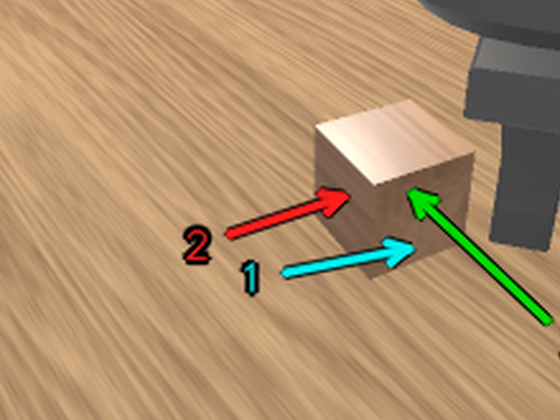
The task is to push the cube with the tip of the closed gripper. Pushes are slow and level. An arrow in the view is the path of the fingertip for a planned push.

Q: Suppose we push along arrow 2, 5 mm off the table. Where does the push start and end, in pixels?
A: From (229, 234) to (343, 196)

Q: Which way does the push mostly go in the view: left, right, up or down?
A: right

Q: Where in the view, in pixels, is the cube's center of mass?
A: (390, 185)

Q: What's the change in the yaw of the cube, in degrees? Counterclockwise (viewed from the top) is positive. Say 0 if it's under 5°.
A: -39
